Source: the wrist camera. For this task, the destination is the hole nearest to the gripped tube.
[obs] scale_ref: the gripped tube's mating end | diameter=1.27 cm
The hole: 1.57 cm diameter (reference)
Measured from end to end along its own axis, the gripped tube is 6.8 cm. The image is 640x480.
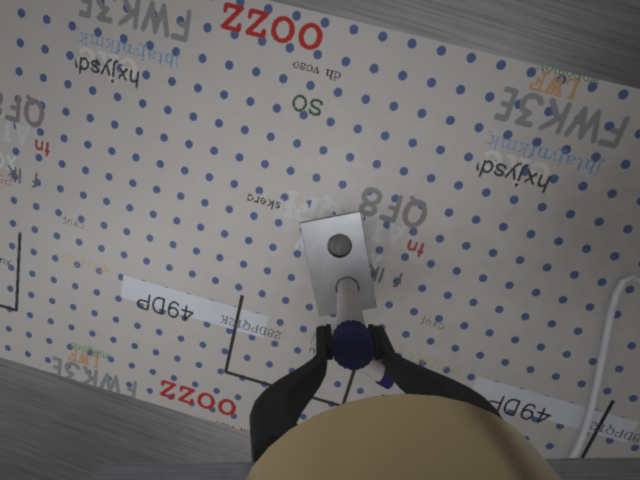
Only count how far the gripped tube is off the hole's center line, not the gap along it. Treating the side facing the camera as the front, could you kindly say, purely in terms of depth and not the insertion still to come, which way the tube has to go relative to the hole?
Toward the back

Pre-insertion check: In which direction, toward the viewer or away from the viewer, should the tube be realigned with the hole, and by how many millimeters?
Away from the viewer, 1.2 mm

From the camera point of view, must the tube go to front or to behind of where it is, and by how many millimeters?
To behind, 1.2 mm
